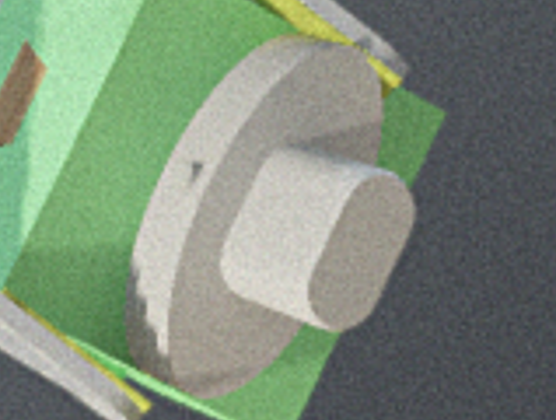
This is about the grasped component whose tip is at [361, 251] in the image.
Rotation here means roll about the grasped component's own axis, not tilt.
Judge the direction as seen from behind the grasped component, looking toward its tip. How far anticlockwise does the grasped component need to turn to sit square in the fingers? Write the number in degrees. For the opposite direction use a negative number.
14
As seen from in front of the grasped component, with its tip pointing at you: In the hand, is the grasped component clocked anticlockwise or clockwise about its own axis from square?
Anticlockwise
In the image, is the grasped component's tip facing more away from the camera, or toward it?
Toward
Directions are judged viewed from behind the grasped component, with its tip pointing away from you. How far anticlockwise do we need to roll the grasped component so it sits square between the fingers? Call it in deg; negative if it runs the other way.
14
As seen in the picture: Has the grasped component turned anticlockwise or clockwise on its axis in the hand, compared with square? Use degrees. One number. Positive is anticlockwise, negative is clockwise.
14
